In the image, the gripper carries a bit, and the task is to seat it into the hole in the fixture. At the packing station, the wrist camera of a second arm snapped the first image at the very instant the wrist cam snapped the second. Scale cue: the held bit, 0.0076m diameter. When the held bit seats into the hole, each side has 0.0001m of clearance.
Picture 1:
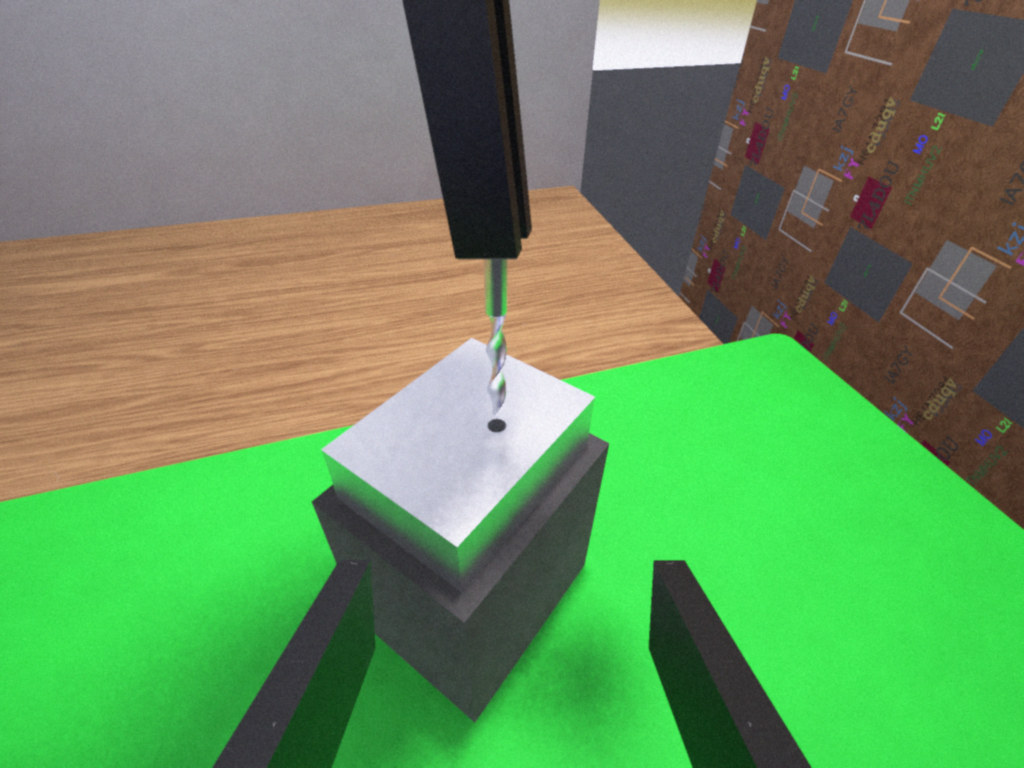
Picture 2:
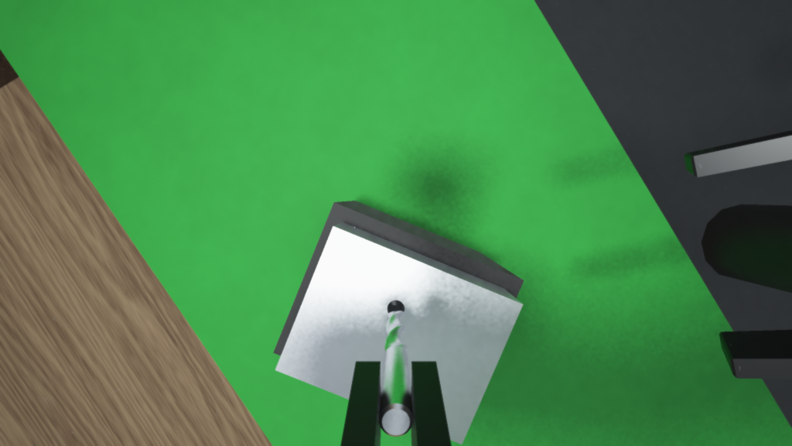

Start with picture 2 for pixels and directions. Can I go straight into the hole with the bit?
Yes. It's lined up and straight, so push it straight in.
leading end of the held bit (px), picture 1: (496, 408)
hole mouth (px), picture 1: (496, 425)
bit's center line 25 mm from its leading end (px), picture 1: (496, 359)
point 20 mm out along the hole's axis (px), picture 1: (496, 389)
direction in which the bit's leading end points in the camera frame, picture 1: [-0.01, 0.75, 0.66]
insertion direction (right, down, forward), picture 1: [-0.01, 0.75, 0.67]
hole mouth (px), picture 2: (395, 308)
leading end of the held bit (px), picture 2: (395, 314)
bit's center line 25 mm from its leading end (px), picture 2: (395, 334)
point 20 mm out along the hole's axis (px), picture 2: (396, 322)
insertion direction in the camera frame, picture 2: [0.00, -0.06, 1.00]
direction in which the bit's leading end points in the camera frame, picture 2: [0.00, -0.06, 1.00]
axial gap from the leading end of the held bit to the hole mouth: 9.5 mm
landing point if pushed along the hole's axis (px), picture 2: (395, 308)
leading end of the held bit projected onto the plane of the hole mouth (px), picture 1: (496, 425)
